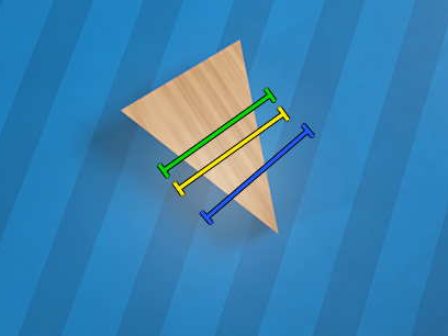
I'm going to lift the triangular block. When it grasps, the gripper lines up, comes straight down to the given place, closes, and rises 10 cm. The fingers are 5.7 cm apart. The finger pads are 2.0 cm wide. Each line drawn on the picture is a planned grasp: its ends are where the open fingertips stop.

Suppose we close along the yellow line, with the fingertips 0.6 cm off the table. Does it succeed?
Yes
